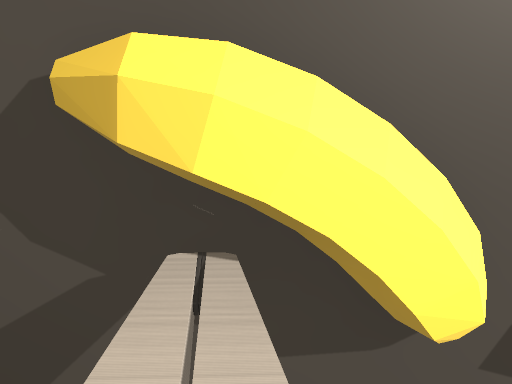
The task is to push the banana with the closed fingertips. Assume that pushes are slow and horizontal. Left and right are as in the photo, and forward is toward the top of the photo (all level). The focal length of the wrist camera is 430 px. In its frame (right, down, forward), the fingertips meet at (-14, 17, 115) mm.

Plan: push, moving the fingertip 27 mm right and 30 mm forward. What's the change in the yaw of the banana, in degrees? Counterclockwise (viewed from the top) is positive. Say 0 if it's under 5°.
-23

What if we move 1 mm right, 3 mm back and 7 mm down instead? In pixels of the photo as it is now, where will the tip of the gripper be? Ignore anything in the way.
(210, 252)

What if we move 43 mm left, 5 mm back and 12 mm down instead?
(59, 251)
